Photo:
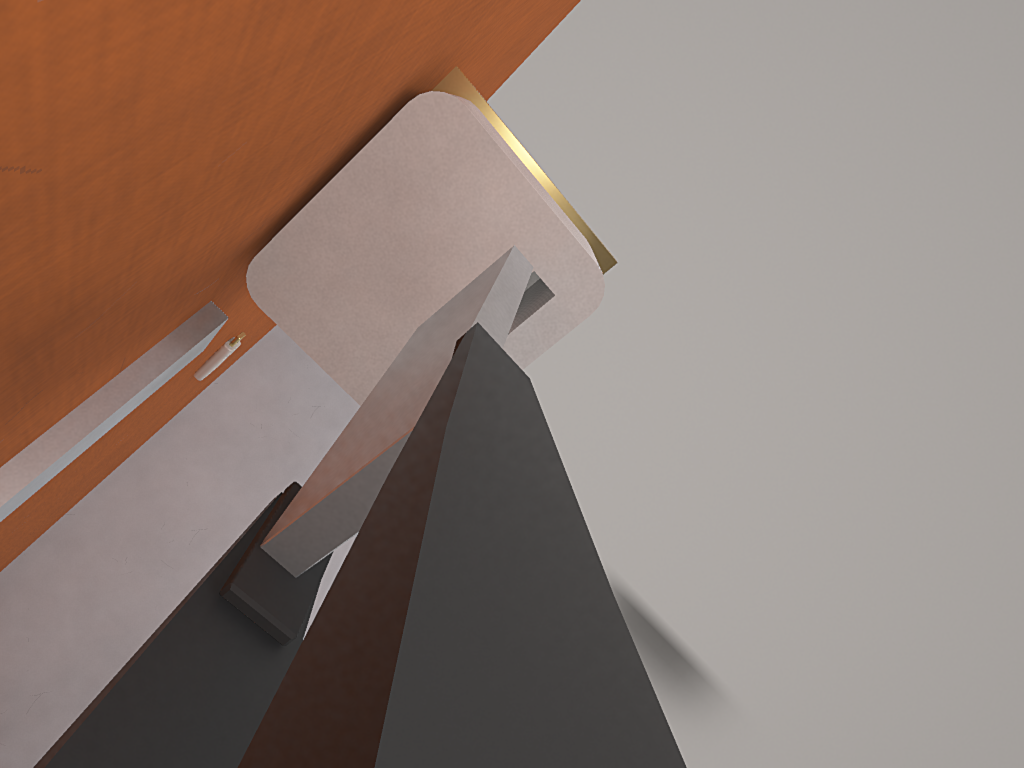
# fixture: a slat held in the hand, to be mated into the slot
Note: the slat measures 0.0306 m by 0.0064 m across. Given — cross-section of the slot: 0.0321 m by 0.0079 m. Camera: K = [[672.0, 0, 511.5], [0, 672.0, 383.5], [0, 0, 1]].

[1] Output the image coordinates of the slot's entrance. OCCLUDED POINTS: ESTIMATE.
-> (494, 325)
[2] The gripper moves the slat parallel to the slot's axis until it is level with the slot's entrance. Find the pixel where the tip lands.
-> (477, 288)
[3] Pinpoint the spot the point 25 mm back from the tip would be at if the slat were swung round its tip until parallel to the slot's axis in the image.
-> (463, 330)
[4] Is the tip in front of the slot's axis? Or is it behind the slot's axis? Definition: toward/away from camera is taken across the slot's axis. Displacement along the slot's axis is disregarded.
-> in front
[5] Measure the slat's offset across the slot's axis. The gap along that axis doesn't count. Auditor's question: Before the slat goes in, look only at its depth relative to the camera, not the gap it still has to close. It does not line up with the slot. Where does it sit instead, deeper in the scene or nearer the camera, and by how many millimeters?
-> Nearer the camera, 8.0 mm
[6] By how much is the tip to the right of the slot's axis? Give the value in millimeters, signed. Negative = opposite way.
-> -6.4
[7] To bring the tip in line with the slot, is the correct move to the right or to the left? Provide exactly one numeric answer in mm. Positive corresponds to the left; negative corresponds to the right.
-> -6.4
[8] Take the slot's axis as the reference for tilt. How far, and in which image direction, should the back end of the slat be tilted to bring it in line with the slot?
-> 5° to the right
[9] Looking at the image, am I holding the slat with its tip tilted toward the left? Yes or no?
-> No
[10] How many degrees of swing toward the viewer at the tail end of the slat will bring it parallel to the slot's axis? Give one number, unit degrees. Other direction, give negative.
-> 6
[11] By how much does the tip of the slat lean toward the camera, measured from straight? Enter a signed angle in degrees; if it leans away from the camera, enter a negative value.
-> 6°
